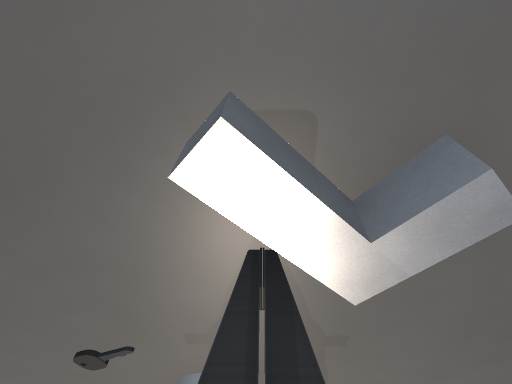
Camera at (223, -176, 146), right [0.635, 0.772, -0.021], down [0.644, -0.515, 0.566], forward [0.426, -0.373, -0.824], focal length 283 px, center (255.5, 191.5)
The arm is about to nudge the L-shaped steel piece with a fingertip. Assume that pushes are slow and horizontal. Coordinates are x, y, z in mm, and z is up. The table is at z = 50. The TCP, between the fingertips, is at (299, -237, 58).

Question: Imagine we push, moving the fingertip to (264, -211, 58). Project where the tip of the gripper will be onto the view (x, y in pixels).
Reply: (257, 174)

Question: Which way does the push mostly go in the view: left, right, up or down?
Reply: up

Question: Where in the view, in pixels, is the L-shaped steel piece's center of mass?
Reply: (338, 209)

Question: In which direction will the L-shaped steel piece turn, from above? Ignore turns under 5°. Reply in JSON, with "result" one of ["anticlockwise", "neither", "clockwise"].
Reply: {"result": "clockwise"}
